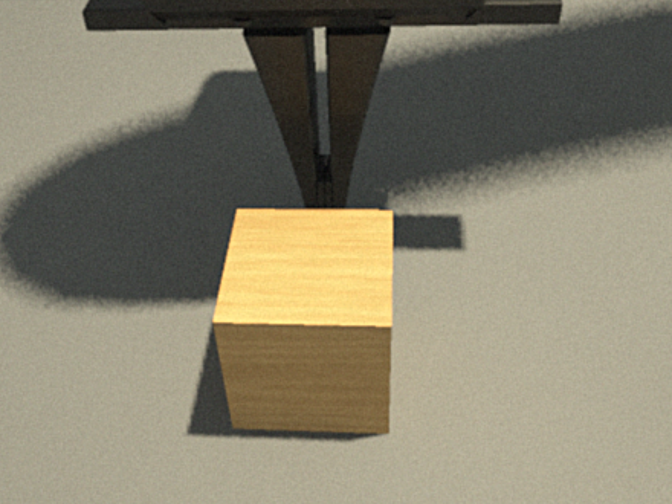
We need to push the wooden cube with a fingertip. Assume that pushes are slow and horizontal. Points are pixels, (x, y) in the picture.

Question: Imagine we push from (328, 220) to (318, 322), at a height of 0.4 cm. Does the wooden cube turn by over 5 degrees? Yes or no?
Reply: No
